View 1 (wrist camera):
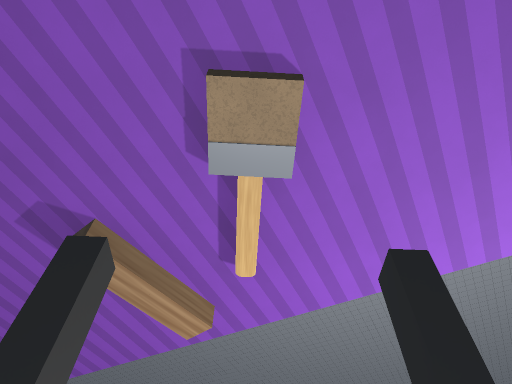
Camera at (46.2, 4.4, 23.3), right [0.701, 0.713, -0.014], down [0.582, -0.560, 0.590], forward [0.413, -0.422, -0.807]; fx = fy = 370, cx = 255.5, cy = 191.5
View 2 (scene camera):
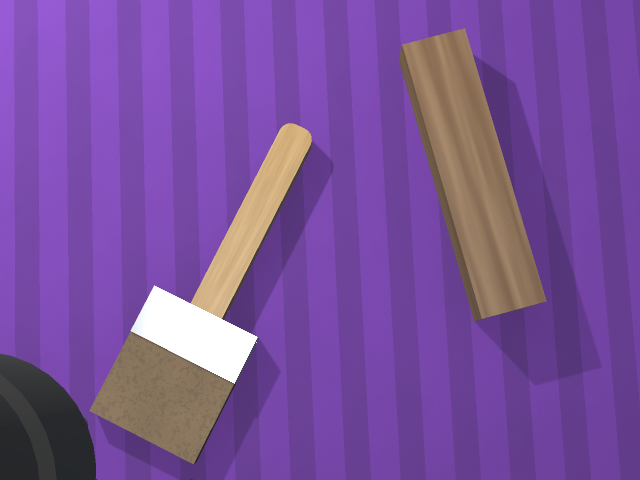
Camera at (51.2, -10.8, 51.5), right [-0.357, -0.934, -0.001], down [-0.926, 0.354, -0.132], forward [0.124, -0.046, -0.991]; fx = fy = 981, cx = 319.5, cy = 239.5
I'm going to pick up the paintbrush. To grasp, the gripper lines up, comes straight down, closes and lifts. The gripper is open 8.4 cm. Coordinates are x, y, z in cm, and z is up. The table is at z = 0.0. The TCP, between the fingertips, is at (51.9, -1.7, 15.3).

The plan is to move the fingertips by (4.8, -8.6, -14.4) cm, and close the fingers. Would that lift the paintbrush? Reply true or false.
true
